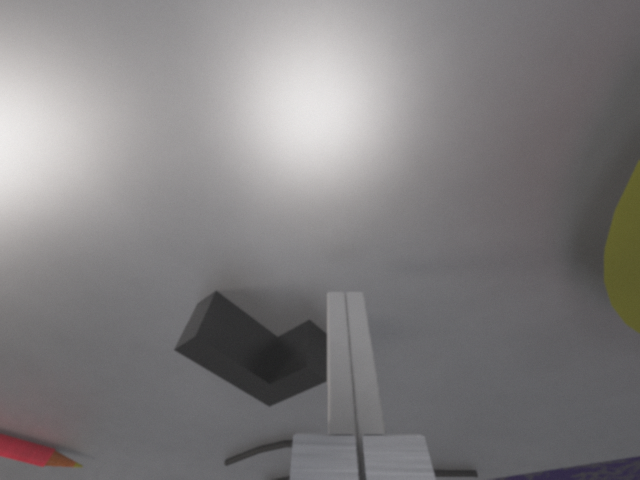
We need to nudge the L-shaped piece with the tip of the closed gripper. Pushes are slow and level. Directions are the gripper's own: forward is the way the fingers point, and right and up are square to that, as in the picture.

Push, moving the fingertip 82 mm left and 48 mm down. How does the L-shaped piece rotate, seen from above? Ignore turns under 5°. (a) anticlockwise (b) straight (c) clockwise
a

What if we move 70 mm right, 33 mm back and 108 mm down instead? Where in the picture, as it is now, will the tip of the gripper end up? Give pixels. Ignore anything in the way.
[454, 462]

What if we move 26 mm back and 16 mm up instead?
[349, 317]

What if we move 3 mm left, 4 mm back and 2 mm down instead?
[339, 308]
